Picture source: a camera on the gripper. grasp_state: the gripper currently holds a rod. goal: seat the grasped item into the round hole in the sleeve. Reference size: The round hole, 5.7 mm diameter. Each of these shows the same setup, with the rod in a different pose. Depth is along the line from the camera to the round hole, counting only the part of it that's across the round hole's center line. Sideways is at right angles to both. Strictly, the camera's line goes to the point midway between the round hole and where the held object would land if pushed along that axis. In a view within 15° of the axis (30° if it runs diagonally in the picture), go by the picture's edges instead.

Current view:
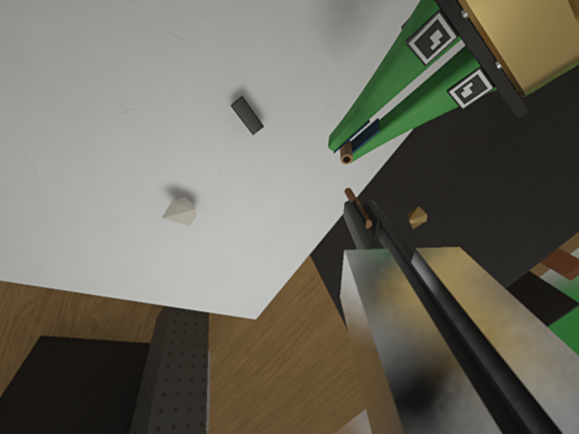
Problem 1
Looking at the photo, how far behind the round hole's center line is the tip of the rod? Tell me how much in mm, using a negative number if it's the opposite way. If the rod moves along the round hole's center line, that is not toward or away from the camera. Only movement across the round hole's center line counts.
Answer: +6
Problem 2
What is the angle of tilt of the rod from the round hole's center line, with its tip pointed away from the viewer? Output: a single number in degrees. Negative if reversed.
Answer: +20
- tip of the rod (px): (348, 191)
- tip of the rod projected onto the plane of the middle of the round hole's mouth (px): (345, 166)

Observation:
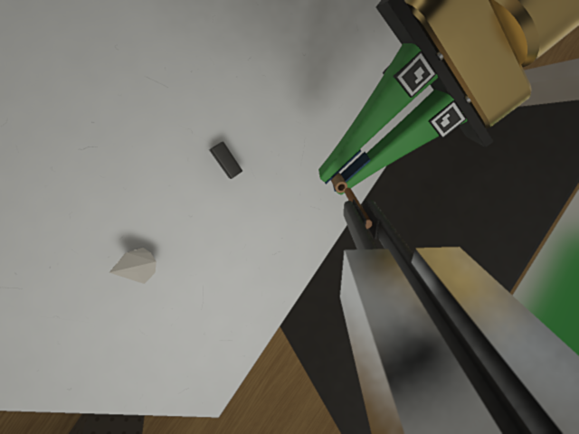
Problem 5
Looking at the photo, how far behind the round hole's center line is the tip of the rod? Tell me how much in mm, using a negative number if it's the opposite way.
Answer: -2
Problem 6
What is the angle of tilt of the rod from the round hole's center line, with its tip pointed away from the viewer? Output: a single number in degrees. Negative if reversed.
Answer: +6
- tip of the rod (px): (348, 191)
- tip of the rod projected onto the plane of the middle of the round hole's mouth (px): (343, 184)

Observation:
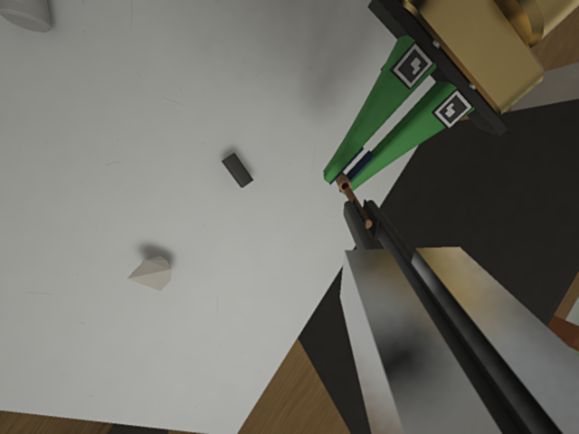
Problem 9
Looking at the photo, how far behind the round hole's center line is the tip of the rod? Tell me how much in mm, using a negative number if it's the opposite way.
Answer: 0
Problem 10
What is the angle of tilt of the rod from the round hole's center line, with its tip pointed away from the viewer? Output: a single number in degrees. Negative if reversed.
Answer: 0
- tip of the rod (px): (348, 191)
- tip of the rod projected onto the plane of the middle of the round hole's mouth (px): (345, 186)

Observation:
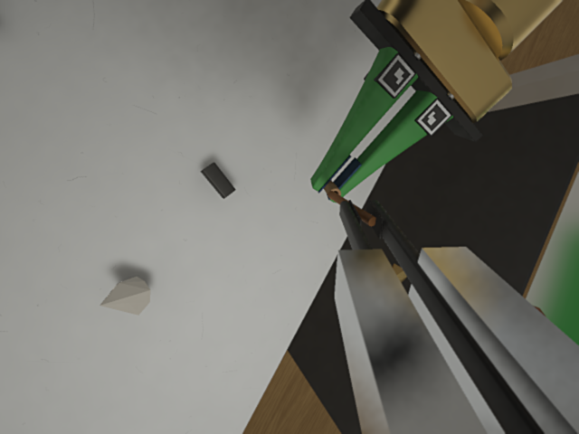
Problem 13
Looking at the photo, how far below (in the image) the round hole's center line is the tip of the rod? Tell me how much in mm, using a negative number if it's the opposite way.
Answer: -3
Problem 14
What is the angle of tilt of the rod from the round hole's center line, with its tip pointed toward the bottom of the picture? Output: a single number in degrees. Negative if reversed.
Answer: +2
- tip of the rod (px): (330, 194)
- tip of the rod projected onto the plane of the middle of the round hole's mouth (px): (328, 190)

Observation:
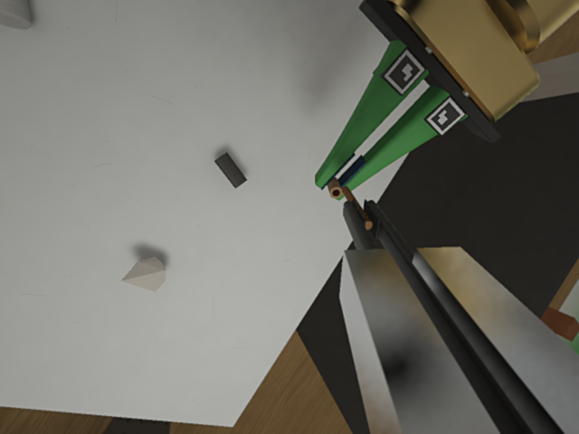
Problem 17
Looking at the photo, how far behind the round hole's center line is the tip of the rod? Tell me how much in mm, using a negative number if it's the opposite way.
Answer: -2
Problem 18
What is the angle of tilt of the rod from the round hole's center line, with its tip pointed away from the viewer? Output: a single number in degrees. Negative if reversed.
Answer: -2
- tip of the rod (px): (345, 189)
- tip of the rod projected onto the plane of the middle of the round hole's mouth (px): (343, 186)

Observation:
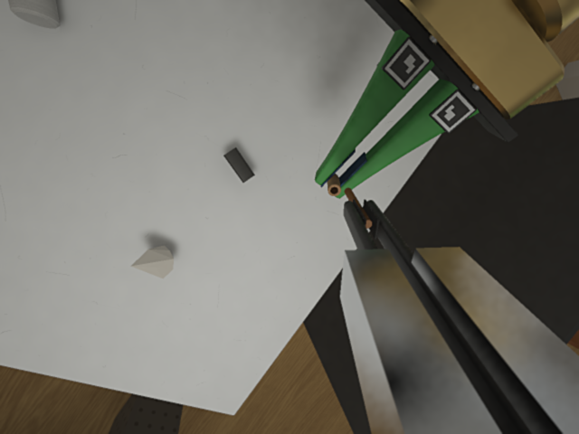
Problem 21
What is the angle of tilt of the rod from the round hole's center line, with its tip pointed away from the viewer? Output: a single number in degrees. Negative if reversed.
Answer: +1
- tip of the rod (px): (348, 191)
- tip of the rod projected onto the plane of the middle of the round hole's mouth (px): (347, 190)

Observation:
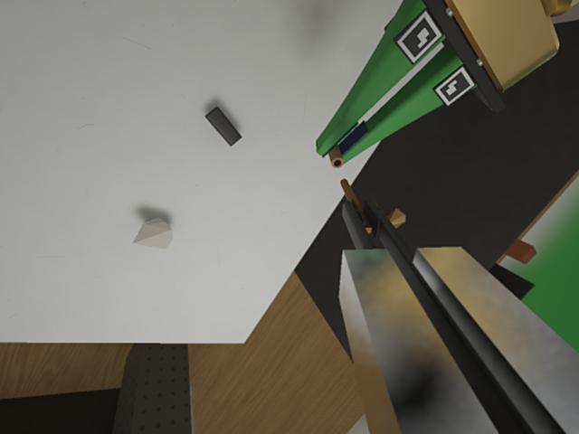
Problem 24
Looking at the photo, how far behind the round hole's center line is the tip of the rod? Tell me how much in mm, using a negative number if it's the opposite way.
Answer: +1
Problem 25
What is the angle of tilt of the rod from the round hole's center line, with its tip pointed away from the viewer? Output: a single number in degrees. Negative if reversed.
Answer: +1
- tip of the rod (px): (343, 181)
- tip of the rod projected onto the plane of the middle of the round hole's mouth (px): (338, 164)

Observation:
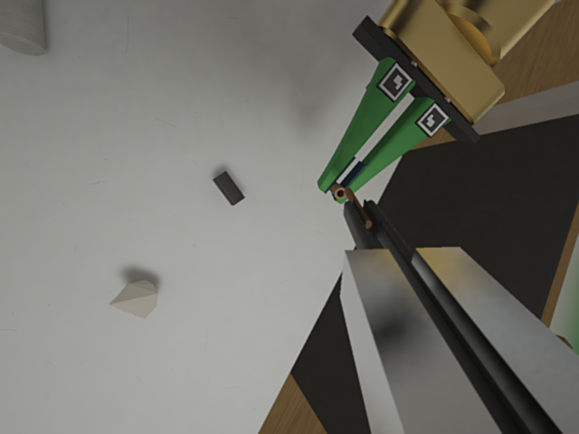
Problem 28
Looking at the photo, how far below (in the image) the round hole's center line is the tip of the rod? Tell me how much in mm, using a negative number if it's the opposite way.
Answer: -5
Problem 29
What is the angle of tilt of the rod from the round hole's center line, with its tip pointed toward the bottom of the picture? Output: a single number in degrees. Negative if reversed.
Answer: -7
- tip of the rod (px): (348, 191)
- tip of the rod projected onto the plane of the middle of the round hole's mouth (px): (342, 186)
